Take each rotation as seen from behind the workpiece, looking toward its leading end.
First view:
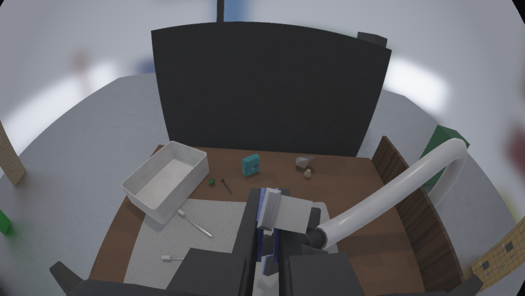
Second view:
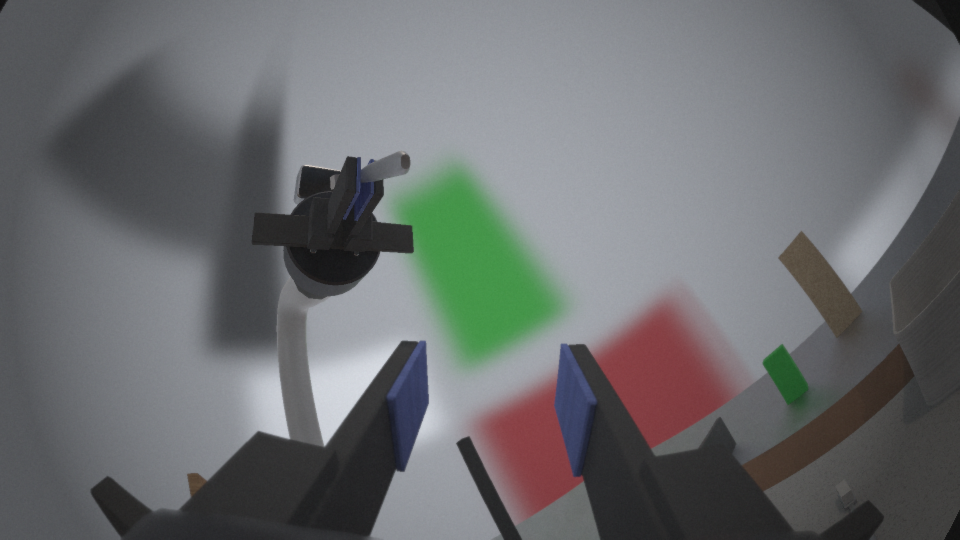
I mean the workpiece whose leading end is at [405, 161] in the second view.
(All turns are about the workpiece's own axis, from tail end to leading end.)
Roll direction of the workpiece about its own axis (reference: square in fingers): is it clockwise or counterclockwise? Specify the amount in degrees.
clockwise, 11.6°
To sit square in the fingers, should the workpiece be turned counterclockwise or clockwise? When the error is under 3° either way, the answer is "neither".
counterclockwise
